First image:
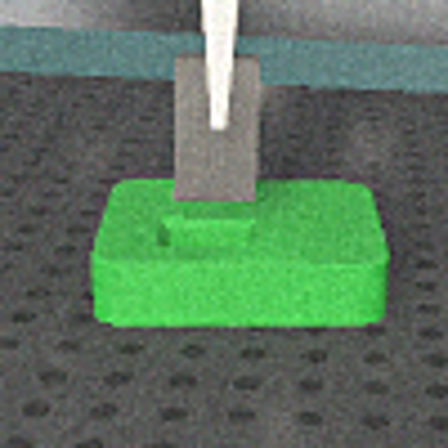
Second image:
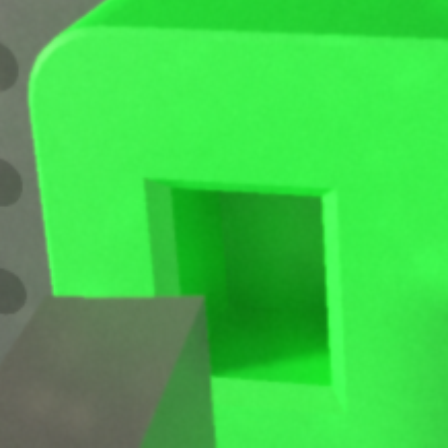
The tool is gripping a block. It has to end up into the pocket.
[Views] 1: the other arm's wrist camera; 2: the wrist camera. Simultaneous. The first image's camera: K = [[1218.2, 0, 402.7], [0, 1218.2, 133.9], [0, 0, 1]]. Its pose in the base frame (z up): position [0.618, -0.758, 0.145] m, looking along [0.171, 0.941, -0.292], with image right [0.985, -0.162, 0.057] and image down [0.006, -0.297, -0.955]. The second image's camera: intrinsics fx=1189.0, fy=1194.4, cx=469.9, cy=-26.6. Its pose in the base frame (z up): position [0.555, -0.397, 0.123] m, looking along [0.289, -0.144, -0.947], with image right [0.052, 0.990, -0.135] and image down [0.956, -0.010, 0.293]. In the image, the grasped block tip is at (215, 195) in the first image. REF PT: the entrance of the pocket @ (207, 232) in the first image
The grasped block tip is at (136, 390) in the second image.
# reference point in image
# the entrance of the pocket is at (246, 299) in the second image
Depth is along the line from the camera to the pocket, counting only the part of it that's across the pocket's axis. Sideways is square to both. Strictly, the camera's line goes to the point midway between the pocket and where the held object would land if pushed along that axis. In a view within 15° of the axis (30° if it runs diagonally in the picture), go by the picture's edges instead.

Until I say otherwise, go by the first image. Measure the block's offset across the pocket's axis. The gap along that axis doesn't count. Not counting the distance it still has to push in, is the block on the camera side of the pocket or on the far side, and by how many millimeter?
On the camera side, 6.9 mm.

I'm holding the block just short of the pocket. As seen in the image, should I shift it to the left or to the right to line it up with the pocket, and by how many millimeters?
To the left, 2.0 mm

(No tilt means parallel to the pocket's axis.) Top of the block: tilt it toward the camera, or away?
Toward

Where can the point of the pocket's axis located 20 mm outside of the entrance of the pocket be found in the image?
(208, 163)

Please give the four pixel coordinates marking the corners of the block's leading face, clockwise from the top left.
(178, 188), (253, 189), (253, 202), (175, 201)

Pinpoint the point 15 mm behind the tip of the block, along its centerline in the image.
(216, 140)

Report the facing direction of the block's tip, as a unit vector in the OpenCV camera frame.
[-0.05, 0.98, 0.19]

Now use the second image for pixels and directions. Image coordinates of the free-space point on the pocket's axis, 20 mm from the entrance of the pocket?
(177, 422)

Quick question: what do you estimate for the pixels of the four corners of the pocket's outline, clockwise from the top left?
(163, 196), (317, 205), (327, 398), (180, 386)

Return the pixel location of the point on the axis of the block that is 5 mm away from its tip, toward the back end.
(121, 424)

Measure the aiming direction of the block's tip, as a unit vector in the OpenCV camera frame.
[0.02, -0.30, 0.95]

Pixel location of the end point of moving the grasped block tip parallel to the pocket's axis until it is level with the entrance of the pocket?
(186, 312)

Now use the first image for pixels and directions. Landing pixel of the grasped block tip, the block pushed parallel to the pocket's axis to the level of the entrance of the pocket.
(215, 241)

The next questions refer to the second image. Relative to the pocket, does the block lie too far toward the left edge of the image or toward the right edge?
It lies too far toward the left edge.

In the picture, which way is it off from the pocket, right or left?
left
